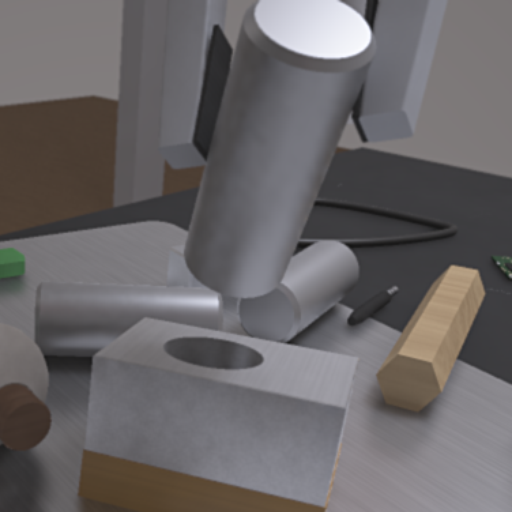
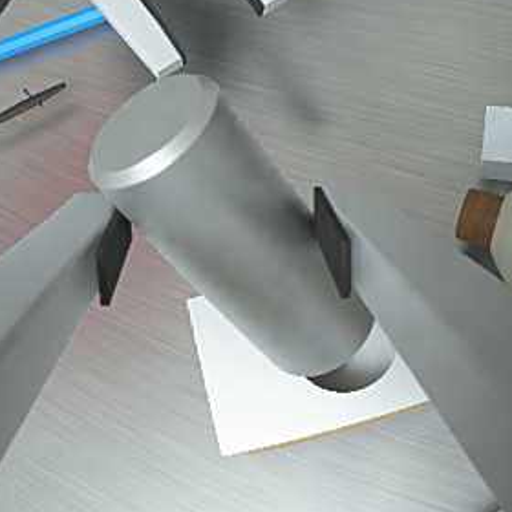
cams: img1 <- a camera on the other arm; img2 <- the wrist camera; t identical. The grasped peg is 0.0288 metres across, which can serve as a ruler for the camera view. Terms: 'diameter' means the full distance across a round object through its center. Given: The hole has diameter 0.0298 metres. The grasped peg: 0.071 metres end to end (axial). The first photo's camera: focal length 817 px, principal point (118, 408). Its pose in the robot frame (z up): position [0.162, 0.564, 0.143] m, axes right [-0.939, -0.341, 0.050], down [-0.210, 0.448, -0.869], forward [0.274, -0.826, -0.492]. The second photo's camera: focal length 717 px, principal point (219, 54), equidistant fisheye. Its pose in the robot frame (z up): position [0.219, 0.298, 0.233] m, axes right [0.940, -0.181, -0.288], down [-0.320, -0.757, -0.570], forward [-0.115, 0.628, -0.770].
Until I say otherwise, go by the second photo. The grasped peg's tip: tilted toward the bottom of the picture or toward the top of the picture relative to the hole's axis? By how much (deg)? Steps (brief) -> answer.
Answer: Tip at (323, 327)
50 mm back along its center line: (208, 196)
If it were straight, that would be at (286, 297)
The difference has a component of 116.0 px toward the top of the picture
At about 5.27 px/mm, that's 116.0 / 5.27 = 22.0 mm
Its rear end leans asin(22.0 / 50) = 26° that way, so its tip points toward the bottom of the picture
=> down, 26°
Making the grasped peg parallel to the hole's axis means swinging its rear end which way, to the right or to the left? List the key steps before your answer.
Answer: Tip at (323, 327)
50 mm back along its center line: (208, 196)
If it were straight, that would be at (286, 297)
The difference has a component of 87.2 px to the left
At about 5.35 px/mm, that's 87.2 / 5.35 = 16.3 mm
Its rear end leans asin(16.3 / 50) = 19° that way, so its tip points to the right
=> right
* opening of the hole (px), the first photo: (213, 352)
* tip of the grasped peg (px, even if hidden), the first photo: (233, 264)
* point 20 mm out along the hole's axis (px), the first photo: (223, 286)
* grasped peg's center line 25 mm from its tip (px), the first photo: (255, 195)
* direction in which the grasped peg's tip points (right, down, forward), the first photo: [-0.12, 0.56, 0.82]
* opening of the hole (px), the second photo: (344, 339)
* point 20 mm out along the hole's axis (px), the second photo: (336, 332)
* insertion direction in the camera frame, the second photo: [0.26, 0.46, 0.85]
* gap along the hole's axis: 26.8 mm
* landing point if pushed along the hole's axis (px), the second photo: (335, 337)
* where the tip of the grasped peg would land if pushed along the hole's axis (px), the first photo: (219, 354)
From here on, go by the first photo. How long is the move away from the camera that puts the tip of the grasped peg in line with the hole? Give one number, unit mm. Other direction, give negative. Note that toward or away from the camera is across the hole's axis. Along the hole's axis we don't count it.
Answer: 1.4
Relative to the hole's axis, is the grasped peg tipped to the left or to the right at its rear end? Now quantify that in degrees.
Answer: right, 7°
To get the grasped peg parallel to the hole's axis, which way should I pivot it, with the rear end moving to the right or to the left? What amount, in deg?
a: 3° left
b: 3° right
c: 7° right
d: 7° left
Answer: d
